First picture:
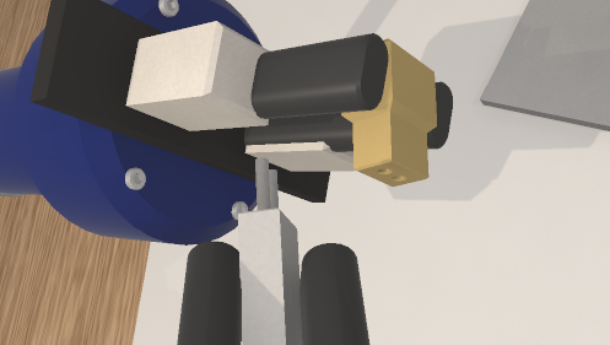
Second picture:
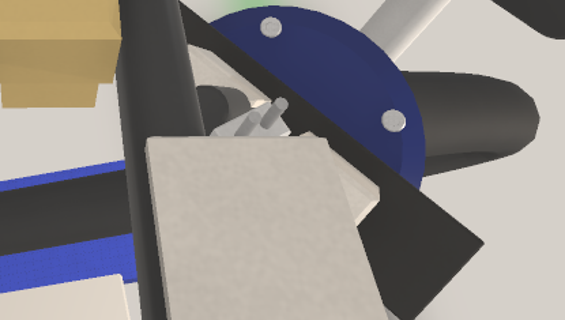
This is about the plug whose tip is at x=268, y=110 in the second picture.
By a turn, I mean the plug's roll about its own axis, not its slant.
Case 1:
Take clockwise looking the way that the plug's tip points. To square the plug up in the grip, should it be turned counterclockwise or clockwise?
Clockwise
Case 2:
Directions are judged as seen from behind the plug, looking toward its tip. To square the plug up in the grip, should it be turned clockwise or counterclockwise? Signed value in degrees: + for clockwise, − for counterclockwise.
17
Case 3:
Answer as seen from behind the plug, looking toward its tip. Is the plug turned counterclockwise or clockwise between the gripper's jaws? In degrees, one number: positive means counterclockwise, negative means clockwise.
17
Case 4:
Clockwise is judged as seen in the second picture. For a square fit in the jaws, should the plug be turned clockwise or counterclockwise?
Counterclockwise
